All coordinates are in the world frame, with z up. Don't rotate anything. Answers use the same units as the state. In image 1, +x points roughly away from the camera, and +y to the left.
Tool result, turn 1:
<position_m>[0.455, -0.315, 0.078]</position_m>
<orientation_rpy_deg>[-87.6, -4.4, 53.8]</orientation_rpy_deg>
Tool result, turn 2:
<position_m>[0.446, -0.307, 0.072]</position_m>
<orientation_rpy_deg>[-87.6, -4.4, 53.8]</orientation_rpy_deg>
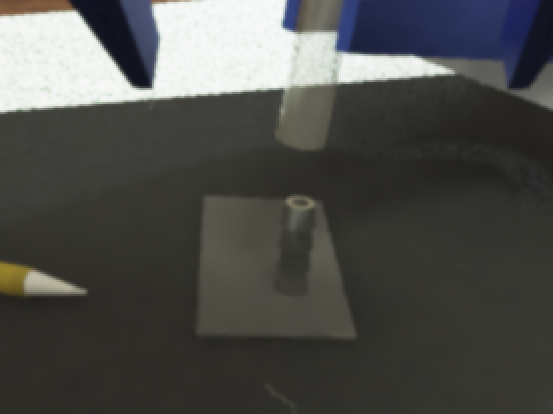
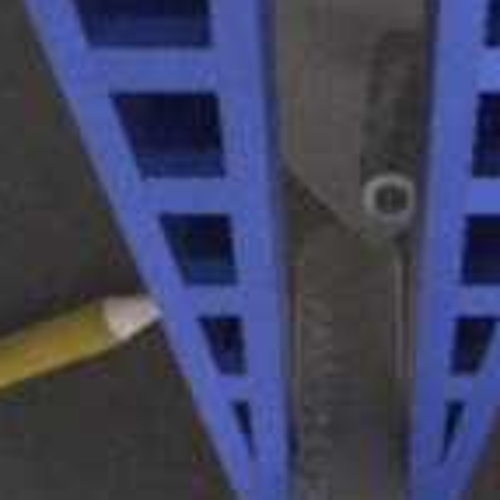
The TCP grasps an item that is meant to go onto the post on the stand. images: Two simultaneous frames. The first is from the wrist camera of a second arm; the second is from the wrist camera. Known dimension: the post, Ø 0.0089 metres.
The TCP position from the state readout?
[0.446, -0.307, 0.072]
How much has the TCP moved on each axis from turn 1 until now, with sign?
[-0.009, 0.008, -0.006]
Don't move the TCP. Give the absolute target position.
[0.446, -0.307, 0.072]
